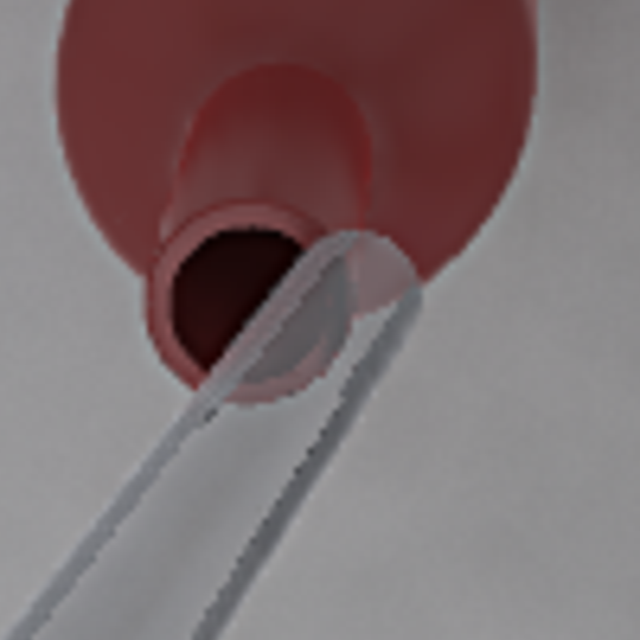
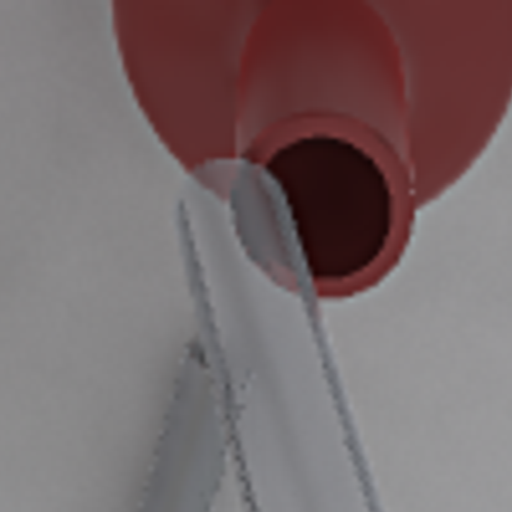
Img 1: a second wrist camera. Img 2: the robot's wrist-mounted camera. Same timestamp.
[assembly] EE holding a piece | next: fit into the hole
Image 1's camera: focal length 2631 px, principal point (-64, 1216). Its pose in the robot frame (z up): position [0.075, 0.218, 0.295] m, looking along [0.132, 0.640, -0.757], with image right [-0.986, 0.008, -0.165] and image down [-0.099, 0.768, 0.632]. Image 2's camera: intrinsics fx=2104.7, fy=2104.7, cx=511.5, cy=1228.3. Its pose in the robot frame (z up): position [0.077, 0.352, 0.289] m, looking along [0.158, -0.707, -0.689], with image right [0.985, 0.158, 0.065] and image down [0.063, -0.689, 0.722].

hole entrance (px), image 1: (248, 305)
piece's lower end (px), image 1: (354, 299)
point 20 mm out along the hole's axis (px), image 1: (224, 421)
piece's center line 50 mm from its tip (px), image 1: (167, 565)
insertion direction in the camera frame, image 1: [0.16, -0.63, 0.76]
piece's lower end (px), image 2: (230, 217)
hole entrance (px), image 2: (323, 209)
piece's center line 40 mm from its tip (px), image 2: (309, 494)
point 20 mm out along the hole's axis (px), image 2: (324, 315)
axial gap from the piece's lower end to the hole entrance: 1 mm
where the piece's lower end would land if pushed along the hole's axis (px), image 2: (230, 212)
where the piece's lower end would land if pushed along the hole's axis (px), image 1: (354, 294)

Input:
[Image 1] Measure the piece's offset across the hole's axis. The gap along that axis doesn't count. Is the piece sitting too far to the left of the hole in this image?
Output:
No

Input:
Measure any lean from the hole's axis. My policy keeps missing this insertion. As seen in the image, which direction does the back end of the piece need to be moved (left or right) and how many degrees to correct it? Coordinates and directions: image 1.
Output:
Right, 10 degrees

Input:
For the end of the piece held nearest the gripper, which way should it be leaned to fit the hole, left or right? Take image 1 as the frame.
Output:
right

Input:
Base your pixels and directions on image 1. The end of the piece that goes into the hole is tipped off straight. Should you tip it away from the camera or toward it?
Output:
toward

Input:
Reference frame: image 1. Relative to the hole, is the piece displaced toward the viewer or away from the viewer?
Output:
Toward the viewer

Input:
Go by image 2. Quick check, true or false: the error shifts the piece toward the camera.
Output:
False
